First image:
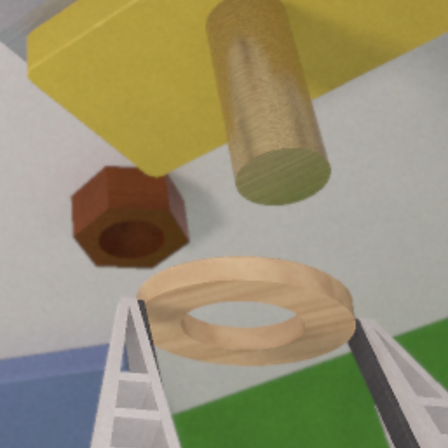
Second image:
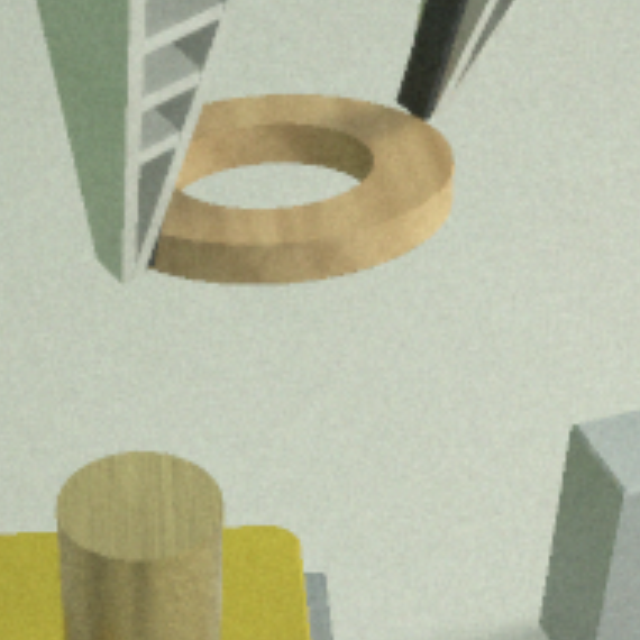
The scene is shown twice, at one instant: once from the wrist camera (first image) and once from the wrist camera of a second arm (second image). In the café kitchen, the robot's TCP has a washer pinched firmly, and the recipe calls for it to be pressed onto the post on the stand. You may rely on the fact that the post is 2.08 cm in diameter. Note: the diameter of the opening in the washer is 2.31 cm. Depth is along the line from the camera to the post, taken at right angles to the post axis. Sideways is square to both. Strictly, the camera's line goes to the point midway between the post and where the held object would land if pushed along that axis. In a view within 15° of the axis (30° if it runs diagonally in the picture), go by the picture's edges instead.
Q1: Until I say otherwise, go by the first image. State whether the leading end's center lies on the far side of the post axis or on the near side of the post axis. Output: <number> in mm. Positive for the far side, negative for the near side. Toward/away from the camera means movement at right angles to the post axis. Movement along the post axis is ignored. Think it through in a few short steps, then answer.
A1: The first image: leading end at (240, 303), post at (282, 177)
The second image: leading end at (270, 205), post at (139, 504)
Let g be the gap along the axis, d the offset away from the first image's camera, and s the offset to the right in the first image
s ≈ -13.3 mm
In the first image it looks 22.5 mm out along the axis: 0.79 g + 0.61 d + 0.02 s = 22.5
In the second image it looks 15.5 mm across the axis (right is positive): -0.91 d - 0.41 s = 15.5
Solving: g = 37.3 mm, d = -11.0 mm
So: -11.0
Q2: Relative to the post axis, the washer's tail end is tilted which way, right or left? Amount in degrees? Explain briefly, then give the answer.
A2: Leading end at (240, 303)
10 mm back along its center line: (242, 351)
If it were straight, that would be at (249, 349)
The difference has a component of 6.7 px left
At about 5.47 px/mm, that's 6.7 / 5.47 = 1.2 mm
Its tail end leans asin(1.2 / 10) = 7° that way, so its leading end points right
So: 7° left
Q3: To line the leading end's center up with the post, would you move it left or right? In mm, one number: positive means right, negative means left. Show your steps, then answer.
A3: Leading end at (240, 303), post at (282, 177)
Gap along the axis ≈ 37.4 mm
Pushed straight on, it lands at (215, 159)
Its miss has a component of 62.2 px left
Scale that way ≈ 4.66 px/mm
Offset = 62.2 / 4.66 = 13.3 mm
So: 13.3
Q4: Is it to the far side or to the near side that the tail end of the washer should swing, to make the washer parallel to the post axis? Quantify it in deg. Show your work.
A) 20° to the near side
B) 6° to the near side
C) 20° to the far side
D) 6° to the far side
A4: If it were straight, the washer would be seen about 59° from end-on
It's seen about 65° from end-on
Its tail end leans 65 - 59 = 6° to the far side, so its leading end points to the near side
So: B
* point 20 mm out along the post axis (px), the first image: (299, 250)
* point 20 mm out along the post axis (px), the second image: (137, 374)
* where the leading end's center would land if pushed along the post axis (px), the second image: (262, 461)
